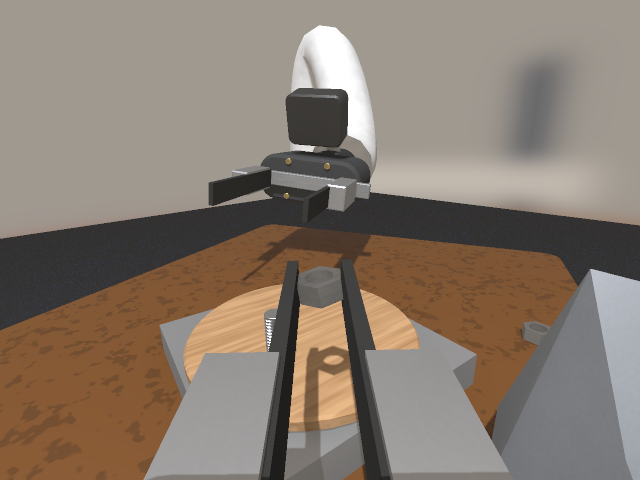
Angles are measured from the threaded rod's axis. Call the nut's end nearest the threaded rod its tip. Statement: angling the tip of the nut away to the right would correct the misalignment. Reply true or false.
false
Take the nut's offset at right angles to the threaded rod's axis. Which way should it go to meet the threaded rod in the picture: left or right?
Left
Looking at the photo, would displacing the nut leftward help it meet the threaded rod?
Yes
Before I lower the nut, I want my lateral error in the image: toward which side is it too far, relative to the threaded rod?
The right.
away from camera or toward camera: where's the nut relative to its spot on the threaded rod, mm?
toward camera, 18.1 mm
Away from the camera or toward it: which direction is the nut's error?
Toward the camera.
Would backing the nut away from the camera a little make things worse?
No
